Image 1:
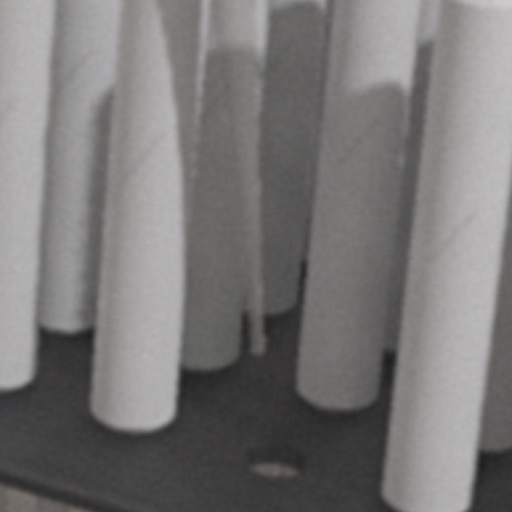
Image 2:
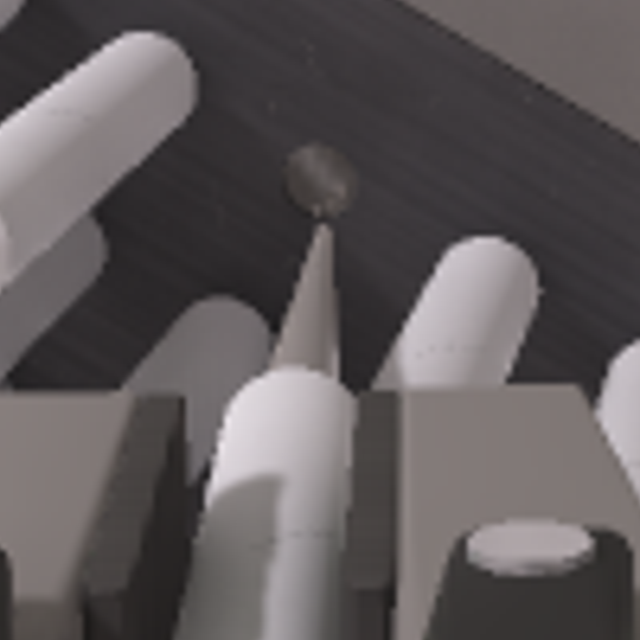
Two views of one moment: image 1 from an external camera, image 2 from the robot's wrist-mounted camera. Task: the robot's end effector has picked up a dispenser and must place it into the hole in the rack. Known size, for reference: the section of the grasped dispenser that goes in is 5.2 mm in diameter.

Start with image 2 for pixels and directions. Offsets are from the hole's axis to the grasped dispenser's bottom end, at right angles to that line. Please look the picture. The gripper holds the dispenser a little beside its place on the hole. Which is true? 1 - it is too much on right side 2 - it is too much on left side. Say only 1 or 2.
1
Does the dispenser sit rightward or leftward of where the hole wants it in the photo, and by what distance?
Rightward, 2.5 mm
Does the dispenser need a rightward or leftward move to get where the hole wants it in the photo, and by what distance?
Leftward, 2.5 mm
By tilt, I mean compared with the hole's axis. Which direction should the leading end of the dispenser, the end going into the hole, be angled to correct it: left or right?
right
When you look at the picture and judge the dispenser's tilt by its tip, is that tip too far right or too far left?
The tip is too far left.
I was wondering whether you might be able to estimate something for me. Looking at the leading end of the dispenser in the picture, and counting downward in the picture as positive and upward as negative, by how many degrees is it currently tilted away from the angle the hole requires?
+2.0°
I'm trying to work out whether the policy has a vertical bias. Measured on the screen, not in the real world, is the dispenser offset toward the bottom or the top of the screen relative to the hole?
Bottom
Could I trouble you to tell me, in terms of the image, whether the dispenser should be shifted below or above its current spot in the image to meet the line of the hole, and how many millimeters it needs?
Above, 0.9 mm
